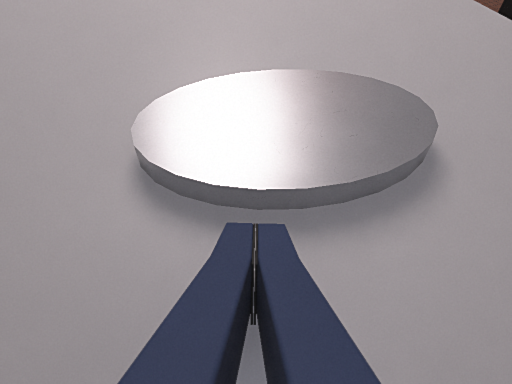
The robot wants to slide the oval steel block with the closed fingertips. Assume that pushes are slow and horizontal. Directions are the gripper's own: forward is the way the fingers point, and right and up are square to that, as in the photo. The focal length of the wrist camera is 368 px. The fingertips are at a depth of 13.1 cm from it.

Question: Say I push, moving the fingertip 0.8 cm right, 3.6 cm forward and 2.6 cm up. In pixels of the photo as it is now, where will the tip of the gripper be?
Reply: (275, 159)

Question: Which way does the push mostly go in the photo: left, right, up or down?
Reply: up

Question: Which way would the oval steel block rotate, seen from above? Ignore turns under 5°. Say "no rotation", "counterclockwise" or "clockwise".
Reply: no rotation
